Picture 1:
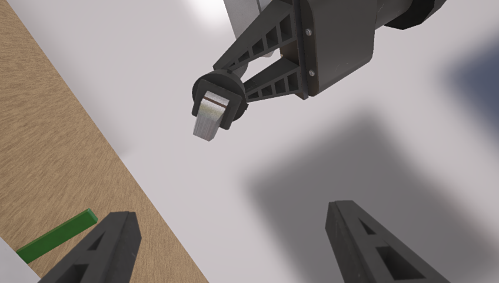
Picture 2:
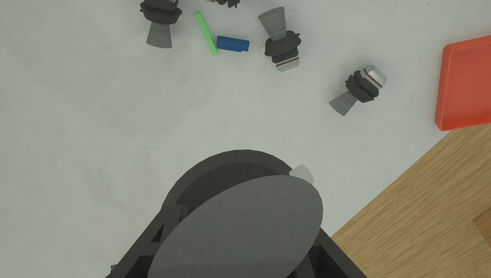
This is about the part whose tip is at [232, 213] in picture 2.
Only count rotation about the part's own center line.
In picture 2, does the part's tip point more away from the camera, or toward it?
Away
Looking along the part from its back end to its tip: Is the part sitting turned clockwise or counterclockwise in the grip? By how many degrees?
Counterclockwise, 30.2°
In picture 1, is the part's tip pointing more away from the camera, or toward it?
Toward
